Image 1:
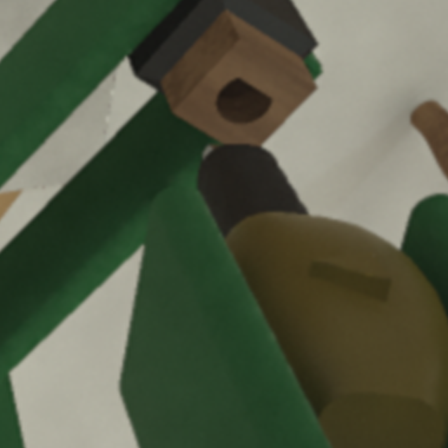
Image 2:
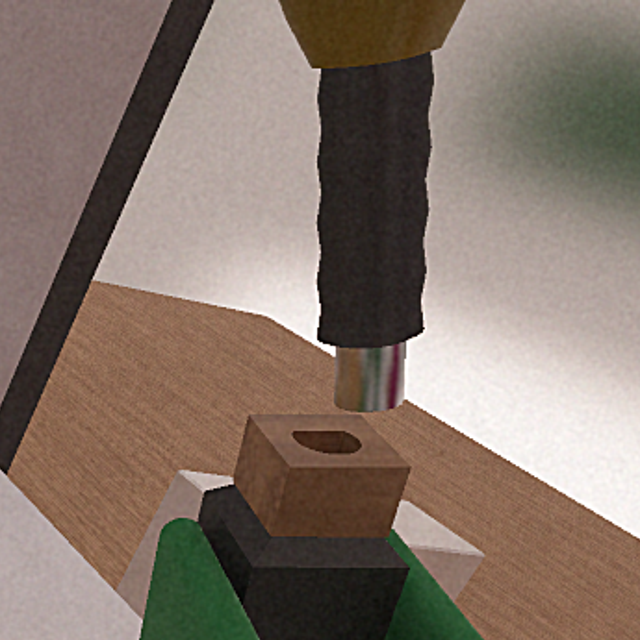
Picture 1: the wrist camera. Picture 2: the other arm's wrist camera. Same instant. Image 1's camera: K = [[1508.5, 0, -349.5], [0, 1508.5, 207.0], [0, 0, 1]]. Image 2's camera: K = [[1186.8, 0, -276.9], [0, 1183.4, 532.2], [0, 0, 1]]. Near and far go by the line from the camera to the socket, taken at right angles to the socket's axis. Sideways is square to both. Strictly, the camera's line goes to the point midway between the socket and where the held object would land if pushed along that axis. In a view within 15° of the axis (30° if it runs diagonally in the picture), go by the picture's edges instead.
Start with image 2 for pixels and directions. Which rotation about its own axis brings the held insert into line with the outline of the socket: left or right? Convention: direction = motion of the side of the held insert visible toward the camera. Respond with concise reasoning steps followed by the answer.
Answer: Across its leading end, its midline runs from x=345, y=397 to x=391, y=406
Matched to the socket, that would run from x=356, y=394 to x=379, y=409
So it's rolled about 31° right
Answer: left
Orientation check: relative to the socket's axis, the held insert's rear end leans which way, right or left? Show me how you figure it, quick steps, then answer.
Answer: Leading end at x=367, y=401
20 mm back along its center line: x=374, y=118
If it were straight, that would be at x=453, y=118
The difference has a component of 77.6 px left
At about 17.19 px/mm, that's 77.6 / 17.19 = 4.5 mm
Its rear end leans asin(4.5 / 20) = 13° that way, so its leading end points right
Answer: left
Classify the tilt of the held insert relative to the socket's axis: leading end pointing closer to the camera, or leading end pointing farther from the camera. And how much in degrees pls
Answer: 2° closer
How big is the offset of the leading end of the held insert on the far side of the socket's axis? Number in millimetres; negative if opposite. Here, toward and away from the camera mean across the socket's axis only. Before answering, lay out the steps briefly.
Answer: Image 2: leading end at x=367, y=401, socket at x=326, y=439
Image 1: leading end at x=228, y=159, socket at x=244, y=100
Let g be the gap along the axis, d the offset away from image 2's camera, and s the offset to the right in image 2
s ≈ 2.0 mm
In image 2 it looks 3.3 mm out along the axis: 0.91 g + 0.41 d = 3.3
In image 1 it looks -3.3 mm across the axis (right is positive): 1.0 d - 0.01 s = -3.3
Solving: g = 5.1 mm, d = -3.3 mm
Answer: -3.3
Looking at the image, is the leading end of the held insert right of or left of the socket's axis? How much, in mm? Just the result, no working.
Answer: 2.0 mm right
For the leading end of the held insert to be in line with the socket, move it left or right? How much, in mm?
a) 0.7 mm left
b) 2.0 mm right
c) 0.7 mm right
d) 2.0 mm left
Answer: d
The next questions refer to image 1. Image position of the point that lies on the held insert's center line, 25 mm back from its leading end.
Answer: x=282, y=262
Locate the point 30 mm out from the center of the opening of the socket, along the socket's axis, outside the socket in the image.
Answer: x=336, y=289
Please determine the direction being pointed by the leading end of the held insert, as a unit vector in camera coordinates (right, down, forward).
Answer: [0.19, -0.34, 0.92]
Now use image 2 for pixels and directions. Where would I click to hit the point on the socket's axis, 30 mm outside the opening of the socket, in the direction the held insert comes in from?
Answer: x=444, y=26
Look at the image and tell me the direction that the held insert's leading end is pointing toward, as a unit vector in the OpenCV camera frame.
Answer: [0.19, 0.90, 0.39]
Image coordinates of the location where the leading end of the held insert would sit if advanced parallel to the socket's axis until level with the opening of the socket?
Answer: x=349, y=463
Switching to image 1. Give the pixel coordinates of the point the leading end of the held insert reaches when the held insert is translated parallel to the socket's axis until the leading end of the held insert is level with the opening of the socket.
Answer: x=216, y=131
